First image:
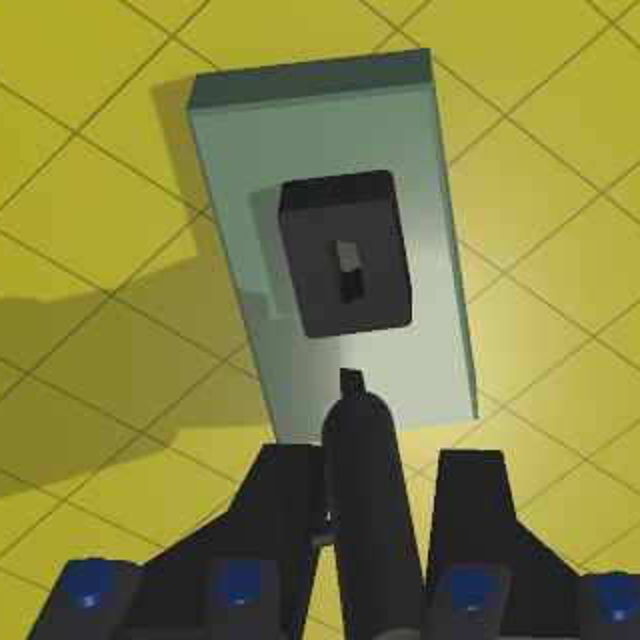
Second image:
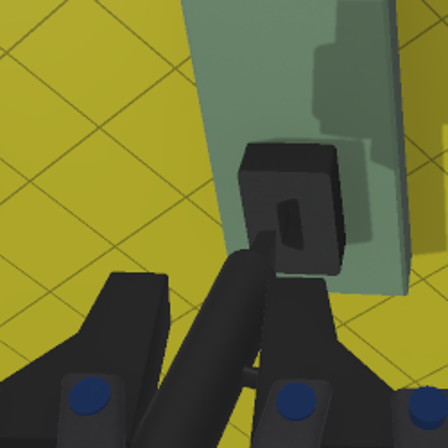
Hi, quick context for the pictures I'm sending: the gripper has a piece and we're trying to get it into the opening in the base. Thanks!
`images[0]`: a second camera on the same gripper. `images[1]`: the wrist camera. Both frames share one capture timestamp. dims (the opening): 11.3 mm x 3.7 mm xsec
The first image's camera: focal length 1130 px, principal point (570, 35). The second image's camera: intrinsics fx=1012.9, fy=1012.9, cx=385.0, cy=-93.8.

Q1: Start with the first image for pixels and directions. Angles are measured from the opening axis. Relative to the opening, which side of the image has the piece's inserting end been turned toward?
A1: Left
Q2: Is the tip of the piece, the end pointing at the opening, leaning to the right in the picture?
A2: No
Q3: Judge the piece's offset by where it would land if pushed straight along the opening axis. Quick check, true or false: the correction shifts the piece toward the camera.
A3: True
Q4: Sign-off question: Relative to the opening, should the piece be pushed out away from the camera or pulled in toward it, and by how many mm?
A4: In toward the camera, 8 mm
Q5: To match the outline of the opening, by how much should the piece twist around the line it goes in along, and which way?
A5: Anticlockwise, 7°.
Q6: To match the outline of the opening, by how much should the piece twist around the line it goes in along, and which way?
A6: Anticlockwise, 7°.
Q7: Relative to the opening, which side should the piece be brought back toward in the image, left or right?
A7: Left
